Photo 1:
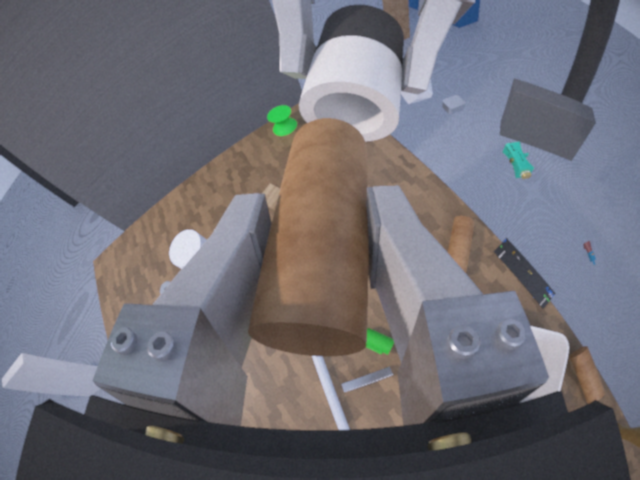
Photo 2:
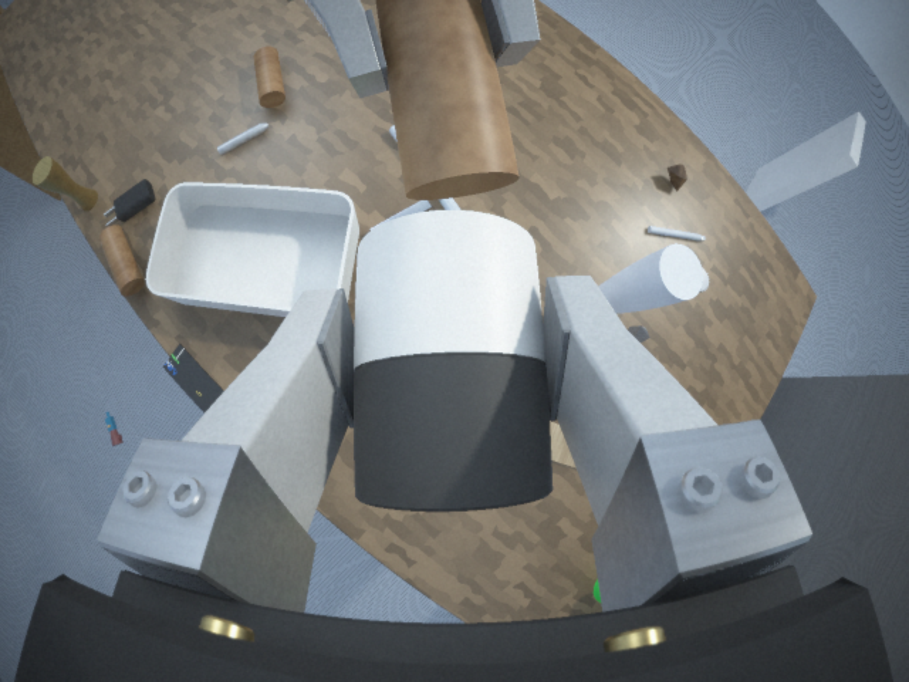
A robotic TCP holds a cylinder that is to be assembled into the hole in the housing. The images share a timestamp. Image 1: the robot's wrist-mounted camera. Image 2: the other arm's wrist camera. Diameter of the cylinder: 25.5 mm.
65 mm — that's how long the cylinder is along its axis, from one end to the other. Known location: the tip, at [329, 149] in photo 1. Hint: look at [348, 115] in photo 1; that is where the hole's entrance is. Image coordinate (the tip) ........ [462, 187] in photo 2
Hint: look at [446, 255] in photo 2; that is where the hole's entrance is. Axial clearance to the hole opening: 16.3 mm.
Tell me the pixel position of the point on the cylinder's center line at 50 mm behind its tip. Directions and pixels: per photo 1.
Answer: [313, 281]
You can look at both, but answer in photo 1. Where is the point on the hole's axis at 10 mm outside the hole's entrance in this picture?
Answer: [344, 137]
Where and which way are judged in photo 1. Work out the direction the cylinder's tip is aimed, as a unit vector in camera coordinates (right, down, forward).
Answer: [0.09, -0.81, 0.58]
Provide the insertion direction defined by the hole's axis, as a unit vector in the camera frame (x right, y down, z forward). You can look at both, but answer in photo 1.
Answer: [0.19, -0.96, 0.20]
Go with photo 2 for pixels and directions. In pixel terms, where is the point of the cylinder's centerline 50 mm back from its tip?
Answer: [428, 5]
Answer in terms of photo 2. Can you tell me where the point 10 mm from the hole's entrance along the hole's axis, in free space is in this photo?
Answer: [445, 214]
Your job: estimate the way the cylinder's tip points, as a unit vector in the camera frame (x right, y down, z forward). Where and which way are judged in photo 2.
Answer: [0.16, 0.97, 0.17]
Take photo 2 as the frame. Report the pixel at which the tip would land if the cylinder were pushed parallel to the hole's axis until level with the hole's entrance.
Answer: [465, 252]
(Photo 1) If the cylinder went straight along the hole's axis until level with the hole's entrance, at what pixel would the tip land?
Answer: [337, 112]
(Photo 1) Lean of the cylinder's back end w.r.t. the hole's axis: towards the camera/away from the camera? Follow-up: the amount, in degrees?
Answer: Towards, 24 degrees
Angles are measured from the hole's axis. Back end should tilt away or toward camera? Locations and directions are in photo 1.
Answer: away
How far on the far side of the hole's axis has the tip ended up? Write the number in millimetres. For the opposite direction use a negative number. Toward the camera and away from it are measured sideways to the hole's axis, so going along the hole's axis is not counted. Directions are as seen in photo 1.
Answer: -0.5
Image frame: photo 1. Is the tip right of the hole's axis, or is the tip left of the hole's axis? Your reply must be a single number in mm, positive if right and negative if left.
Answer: -4.2
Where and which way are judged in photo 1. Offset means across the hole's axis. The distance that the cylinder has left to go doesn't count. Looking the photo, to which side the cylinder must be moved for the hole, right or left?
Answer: Right
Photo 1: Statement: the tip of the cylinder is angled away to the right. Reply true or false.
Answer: false
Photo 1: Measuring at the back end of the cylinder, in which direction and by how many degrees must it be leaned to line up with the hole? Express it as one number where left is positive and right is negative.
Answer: +4°
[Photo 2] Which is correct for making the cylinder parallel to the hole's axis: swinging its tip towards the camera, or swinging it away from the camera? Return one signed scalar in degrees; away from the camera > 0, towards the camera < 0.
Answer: -23
